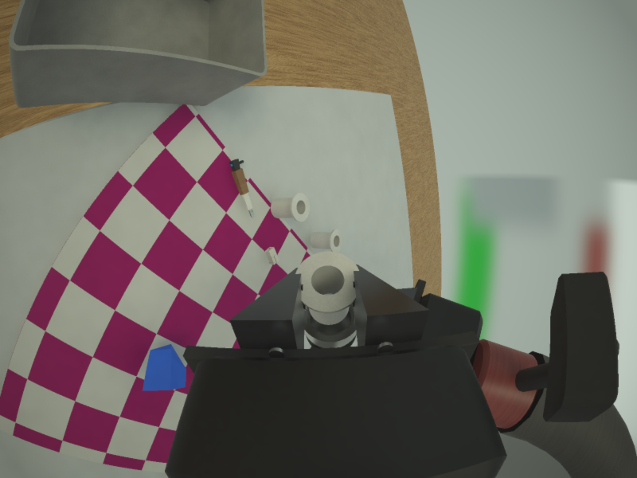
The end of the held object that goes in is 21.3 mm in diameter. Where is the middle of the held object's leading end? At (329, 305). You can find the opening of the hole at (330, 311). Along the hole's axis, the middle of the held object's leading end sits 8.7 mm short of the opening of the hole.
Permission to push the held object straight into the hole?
Yes. It's lined up and straight, so push it straight in.
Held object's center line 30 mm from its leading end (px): (327, 281)
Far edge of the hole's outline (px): (329, 290)
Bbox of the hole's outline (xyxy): [307, 290, 353, 333]
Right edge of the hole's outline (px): (353, 310)
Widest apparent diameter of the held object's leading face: 40 px
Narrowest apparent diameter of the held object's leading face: 37 px
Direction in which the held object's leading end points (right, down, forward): [0.05, 0.56, 0.83]
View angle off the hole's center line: 19 degrees
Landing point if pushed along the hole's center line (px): (329, 311)
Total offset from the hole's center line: 0.7 mm
